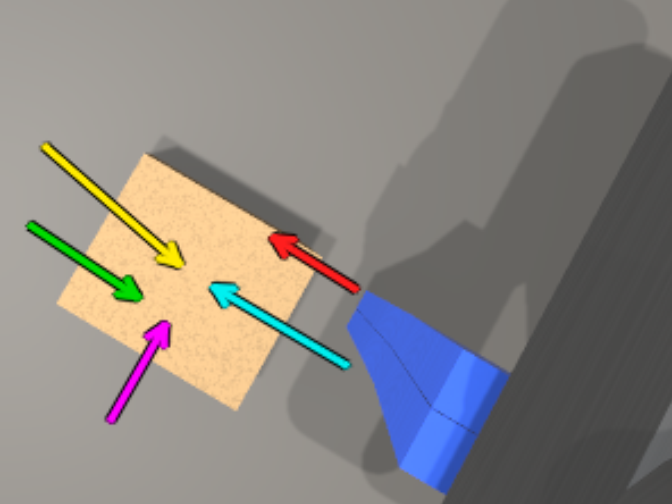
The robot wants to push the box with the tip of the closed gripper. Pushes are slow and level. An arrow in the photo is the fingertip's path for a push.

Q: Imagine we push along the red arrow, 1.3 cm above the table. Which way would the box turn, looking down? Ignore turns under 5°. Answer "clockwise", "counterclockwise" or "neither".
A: counterclockwise
